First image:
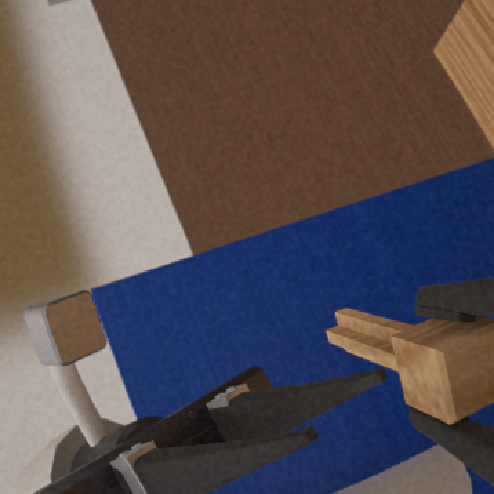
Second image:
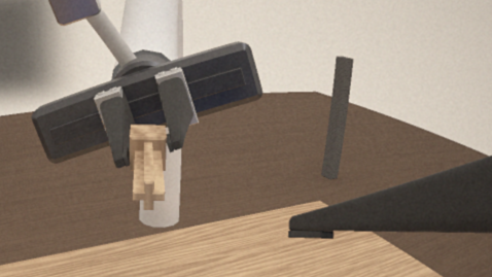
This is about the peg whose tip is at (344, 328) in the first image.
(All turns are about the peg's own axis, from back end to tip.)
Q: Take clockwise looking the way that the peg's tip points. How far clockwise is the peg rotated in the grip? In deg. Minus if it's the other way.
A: -19
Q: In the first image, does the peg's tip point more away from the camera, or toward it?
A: away
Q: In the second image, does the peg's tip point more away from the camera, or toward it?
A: toward
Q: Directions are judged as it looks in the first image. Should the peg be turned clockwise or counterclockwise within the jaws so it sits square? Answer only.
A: clockwise
